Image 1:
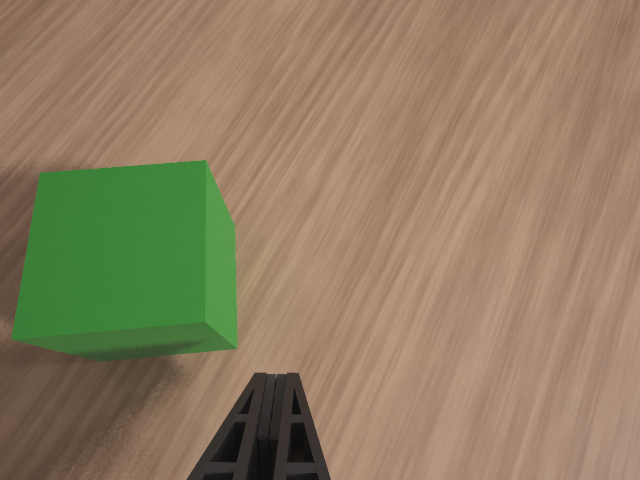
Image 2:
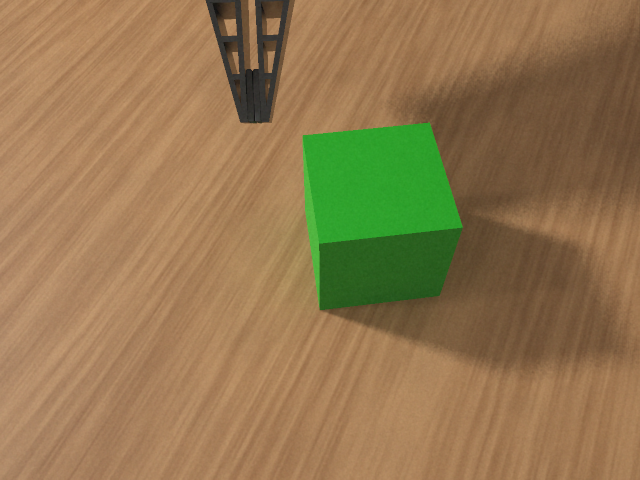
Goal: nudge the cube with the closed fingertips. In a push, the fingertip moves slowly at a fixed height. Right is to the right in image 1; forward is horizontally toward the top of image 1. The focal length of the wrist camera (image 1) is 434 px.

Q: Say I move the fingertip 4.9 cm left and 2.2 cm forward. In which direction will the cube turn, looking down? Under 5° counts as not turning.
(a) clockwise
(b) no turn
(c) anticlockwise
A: a

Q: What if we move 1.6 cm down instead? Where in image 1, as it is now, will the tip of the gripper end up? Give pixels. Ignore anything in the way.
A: (282, 401)
